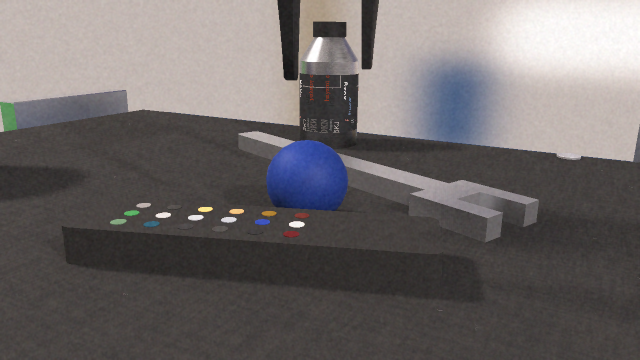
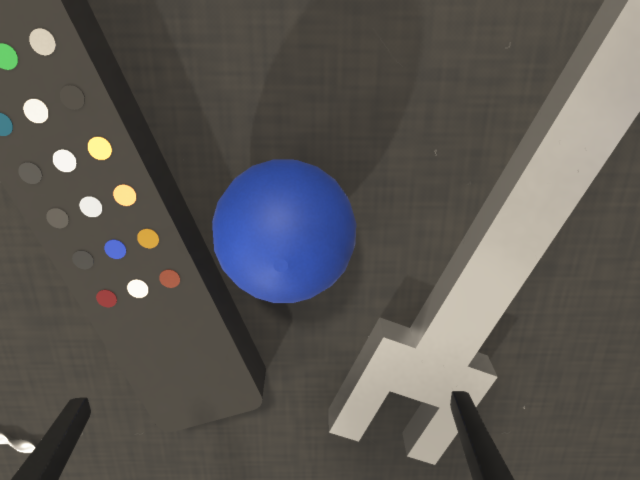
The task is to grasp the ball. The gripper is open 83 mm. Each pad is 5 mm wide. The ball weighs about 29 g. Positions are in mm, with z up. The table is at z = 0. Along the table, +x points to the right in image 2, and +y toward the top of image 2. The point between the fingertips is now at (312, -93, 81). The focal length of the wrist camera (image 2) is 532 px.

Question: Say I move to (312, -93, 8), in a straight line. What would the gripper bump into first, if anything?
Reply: The remote

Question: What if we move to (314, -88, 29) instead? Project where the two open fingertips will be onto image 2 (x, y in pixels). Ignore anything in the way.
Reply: (156, 272) and (420, 267)

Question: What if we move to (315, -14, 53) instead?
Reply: (83, 24) and (472, 18)

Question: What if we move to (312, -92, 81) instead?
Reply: (88, 400) and (451, 394)
